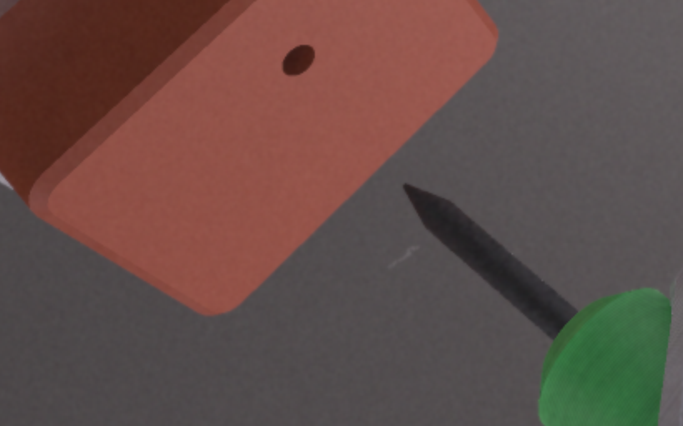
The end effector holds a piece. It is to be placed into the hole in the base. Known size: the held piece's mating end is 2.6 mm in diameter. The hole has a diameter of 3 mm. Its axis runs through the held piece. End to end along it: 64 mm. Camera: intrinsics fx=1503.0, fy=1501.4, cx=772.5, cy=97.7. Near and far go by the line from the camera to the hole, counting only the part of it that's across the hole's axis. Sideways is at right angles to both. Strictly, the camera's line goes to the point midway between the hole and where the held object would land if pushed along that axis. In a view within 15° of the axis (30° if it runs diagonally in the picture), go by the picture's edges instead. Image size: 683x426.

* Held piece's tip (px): (404, 185)
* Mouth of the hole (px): (298, 60)
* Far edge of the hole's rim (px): (307, 69)
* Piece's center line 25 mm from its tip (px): (642, 392)
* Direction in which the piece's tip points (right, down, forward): [-0.73, -0.52, 0.45]
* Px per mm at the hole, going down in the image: 12.7
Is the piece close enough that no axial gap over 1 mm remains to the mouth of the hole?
No
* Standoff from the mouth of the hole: 18 mm
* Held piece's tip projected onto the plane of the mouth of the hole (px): (264, 51)
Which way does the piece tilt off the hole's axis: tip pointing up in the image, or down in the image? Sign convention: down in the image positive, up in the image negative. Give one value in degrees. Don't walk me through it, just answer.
+2
